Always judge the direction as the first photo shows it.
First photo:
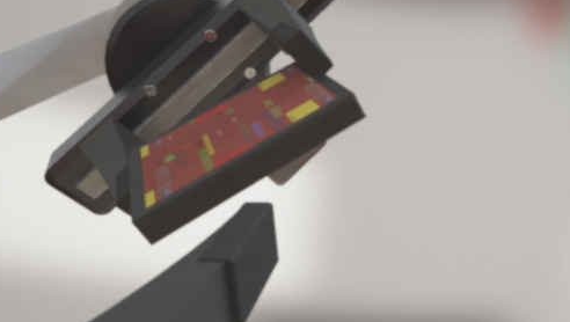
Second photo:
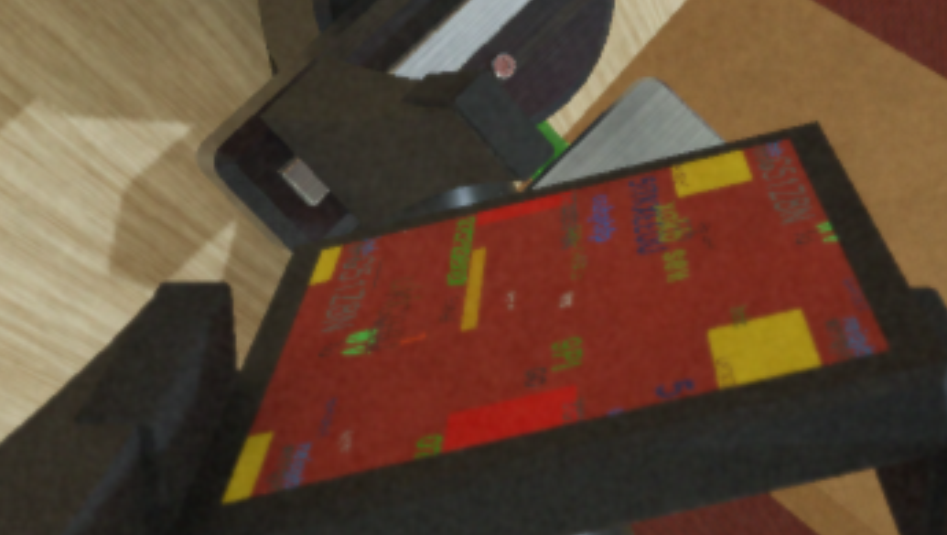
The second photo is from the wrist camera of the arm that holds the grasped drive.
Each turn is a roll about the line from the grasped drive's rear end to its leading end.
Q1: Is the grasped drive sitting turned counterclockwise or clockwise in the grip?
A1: clockwise

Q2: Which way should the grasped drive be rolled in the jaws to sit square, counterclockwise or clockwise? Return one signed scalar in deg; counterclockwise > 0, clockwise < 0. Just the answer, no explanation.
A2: +15

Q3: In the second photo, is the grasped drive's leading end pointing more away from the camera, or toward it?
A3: away

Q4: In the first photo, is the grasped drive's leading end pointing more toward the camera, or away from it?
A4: toward
